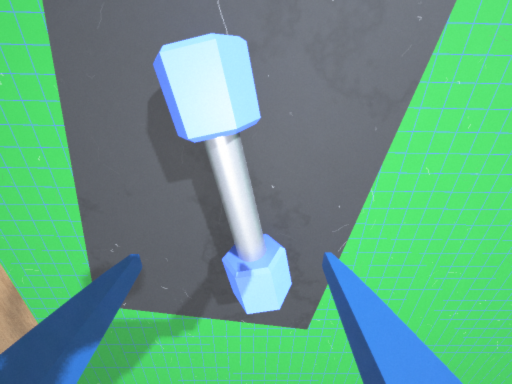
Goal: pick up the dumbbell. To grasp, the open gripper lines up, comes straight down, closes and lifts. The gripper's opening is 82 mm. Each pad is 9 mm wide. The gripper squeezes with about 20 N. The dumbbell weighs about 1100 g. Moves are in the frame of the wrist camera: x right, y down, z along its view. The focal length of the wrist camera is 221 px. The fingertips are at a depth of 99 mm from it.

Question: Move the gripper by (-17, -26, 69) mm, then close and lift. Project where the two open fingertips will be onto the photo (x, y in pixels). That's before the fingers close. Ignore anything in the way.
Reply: (165, 197) and (273, 196)

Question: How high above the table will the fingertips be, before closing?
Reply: 18 mm

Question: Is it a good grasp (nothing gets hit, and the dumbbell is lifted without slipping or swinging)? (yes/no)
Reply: yes
